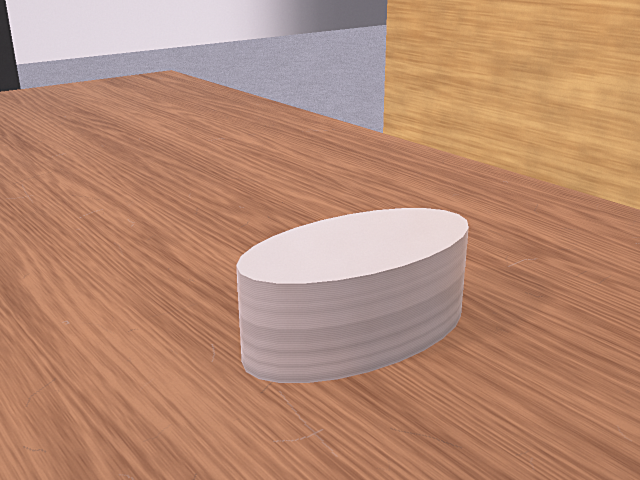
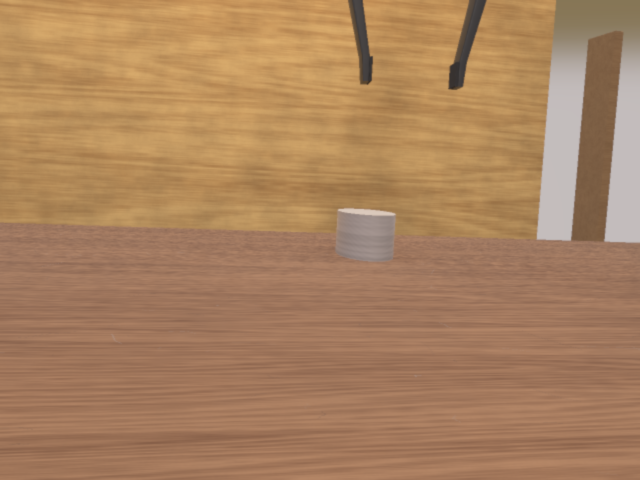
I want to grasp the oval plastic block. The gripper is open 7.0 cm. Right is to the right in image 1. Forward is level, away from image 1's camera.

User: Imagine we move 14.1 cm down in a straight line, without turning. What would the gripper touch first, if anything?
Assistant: The oval plastic block
